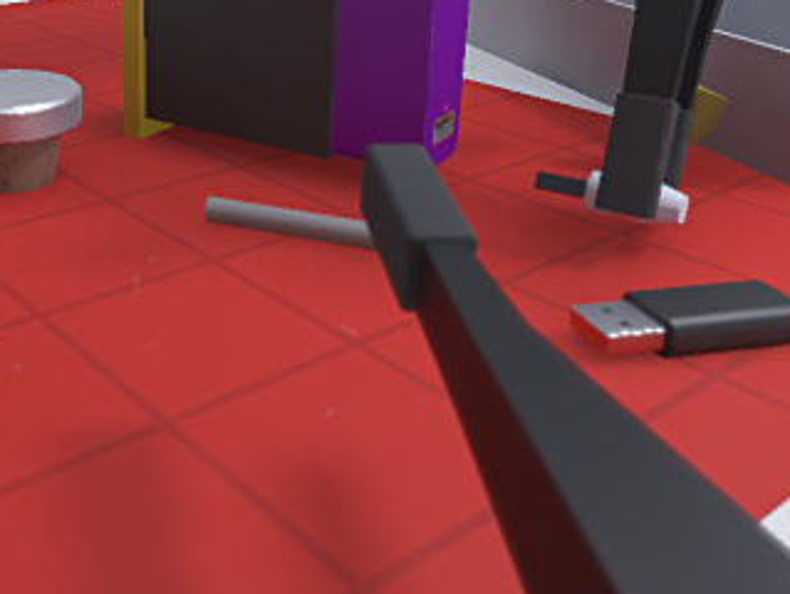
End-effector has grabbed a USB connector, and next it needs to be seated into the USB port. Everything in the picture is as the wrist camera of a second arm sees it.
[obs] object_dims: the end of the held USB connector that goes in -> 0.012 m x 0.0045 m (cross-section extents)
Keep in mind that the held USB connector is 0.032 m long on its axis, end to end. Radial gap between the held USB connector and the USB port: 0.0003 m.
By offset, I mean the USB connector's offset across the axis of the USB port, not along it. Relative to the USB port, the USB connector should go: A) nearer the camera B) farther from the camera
B
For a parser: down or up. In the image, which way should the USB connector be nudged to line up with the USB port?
up
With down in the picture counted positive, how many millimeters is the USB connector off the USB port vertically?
8.5 mm
